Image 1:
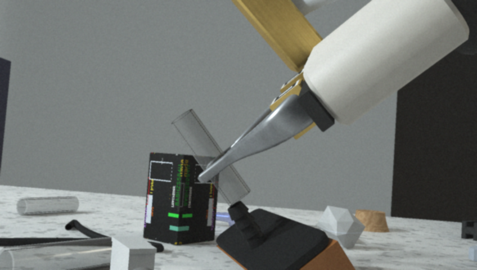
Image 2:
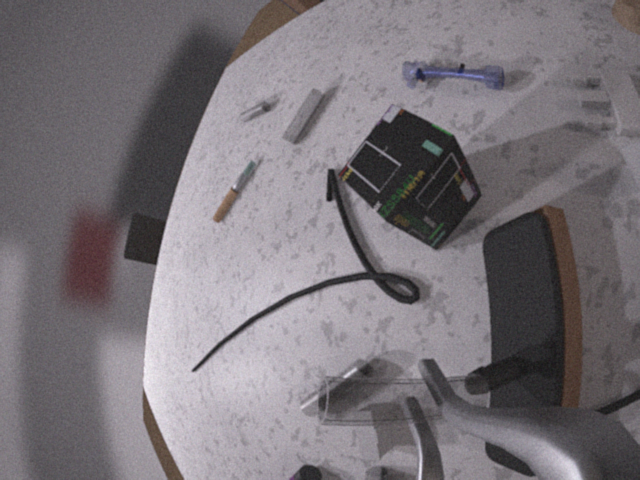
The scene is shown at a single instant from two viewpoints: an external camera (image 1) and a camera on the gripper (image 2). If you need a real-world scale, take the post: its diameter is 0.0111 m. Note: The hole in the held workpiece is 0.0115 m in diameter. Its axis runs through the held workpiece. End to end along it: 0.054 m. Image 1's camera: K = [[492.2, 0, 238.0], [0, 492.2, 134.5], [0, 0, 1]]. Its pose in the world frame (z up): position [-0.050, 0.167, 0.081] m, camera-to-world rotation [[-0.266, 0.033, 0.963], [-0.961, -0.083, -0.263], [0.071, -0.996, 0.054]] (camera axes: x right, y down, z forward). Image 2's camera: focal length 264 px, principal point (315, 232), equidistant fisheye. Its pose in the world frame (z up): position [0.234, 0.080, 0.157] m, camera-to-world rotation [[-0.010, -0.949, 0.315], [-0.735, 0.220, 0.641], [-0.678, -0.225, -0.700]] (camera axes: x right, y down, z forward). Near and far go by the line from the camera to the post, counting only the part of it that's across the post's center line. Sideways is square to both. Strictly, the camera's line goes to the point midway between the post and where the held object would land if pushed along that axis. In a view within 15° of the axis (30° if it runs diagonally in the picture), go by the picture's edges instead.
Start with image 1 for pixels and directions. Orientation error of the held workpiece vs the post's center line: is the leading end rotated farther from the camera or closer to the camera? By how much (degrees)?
Closer, 8.3 deg
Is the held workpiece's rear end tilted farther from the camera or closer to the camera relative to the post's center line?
Farther
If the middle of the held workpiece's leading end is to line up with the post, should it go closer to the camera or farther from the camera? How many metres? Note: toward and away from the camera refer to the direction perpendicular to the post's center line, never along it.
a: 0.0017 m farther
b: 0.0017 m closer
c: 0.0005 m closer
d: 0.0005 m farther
a
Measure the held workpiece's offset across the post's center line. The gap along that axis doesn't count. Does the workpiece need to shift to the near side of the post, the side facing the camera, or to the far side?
far
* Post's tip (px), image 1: (234, 205)
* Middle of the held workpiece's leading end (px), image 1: (240, 198)
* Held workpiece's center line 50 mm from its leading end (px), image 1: (185, 122)
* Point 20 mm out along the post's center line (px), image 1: (214, 174)
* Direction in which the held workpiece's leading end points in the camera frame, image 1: [0.58, 0.81, -0.02]
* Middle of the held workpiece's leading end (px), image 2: (475, 393)
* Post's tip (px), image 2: (471, 384)
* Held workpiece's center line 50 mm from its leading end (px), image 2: (335, 401)
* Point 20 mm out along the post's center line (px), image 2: (426, 397)
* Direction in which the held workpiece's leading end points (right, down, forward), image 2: [0.98, 0.18, 0.09]
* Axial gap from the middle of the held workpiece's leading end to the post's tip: 0.0018 m
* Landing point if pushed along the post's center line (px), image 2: (479, 392)
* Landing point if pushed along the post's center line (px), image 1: (242, 201)
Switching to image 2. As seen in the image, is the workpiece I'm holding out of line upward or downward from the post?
downward
